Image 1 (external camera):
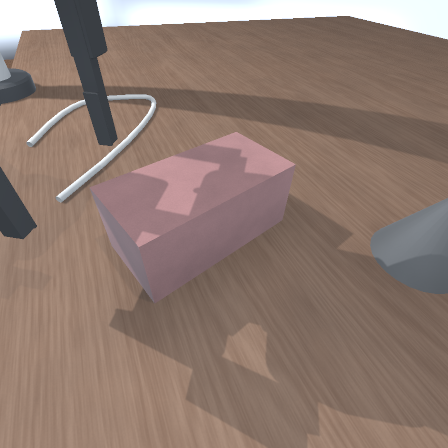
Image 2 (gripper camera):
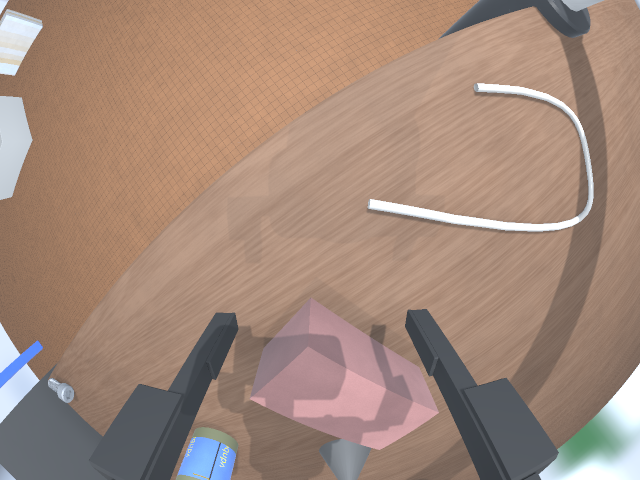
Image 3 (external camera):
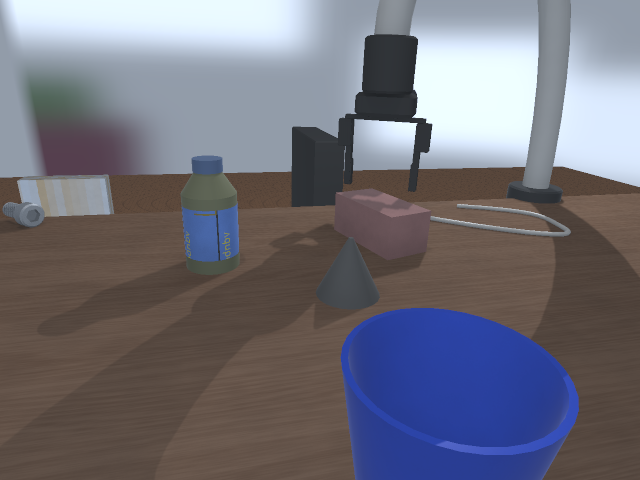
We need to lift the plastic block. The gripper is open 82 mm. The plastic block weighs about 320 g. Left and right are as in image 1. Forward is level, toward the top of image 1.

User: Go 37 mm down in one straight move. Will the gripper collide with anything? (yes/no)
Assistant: no
